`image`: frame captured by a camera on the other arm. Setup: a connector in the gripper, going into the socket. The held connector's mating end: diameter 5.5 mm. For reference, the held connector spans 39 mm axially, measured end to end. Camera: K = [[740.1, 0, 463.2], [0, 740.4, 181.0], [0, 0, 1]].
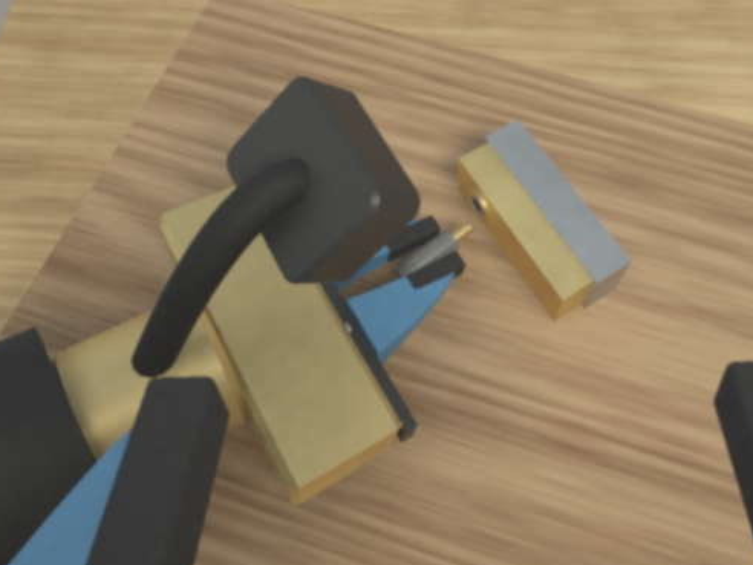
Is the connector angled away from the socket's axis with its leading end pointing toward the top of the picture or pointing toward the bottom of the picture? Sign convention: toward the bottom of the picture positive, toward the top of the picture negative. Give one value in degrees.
-6
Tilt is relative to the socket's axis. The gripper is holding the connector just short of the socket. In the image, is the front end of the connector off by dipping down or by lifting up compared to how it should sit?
up
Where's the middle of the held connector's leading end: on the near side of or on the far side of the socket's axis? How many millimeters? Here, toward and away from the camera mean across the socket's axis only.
Unclear from this view: probably between 6.0 mm to the near side and 5.0 mm to the far side. A closer look or another angle would help.
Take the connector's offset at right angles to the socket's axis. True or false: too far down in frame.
True
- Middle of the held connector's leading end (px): (470, 225)
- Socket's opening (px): (477, 205)
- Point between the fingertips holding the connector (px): (447, 243)
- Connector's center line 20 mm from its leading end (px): (435, 251)
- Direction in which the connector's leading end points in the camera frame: [0.77, -0.55, 0.31]
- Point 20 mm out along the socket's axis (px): (438, 226)
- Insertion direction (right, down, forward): [0.84, -0.47, 0.27]
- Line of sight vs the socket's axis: 74°
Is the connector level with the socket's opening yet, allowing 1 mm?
No
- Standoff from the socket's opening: 6.5 mm
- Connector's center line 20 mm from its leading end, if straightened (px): (432, 247)
